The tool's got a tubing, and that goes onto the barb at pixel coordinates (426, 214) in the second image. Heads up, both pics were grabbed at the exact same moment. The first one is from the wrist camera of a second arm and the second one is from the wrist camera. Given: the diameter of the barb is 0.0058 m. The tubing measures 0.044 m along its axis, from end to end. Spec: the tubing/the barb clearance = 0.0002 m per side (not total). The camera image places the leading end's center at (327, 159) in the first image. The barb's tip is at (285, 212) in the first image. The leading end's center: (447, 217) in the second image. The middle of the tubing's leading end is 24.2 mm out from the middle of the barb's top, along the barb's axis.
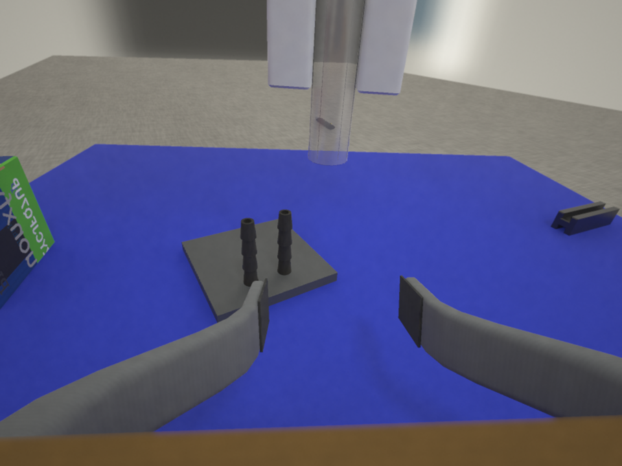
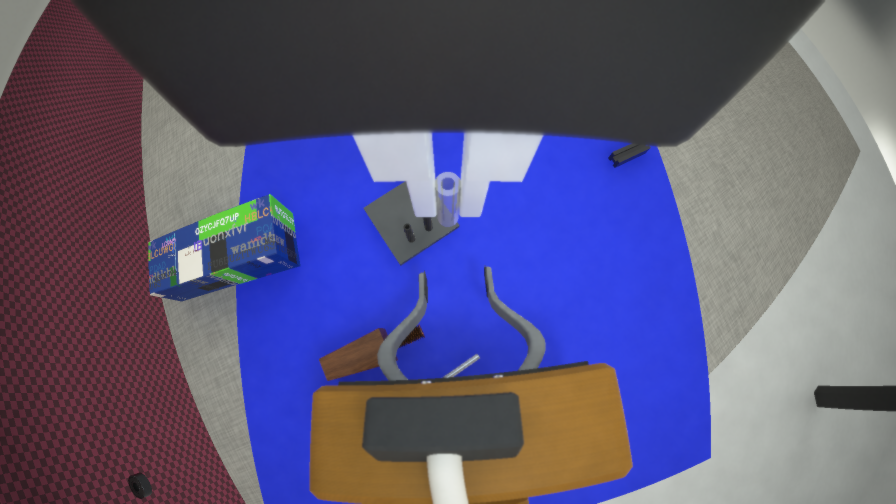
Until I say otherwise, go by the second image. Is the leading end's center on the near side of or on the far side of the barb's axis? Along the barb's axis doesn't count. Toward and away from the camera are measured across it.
near side
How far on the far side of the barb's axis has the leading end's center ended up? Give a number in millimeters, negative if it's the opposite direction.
-11.7
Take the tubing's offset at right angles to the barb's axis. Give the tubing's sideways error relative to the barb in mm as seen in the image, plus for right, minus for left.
+12.4 mm
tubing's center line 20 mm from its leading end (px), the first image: (333, 85)
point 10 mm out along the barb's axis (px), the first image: (285, 186)
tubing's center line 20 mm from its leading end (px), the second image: (447, 204)
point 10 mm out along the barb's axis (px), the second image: (425, 208)
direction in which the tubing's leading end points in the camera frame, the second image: [0.00, 0.24, 0.97]
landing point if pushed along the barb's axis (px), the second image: (447, 230)
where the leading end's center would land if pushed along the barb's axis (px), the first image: (321, 229)
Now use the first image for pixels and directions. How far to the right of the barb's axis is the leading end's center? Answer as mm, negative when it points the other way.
+13.0
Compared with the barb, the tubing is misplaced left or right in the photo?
Right
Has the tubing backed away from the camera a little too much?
No
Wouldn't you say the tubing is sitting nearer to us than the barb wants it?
Yes
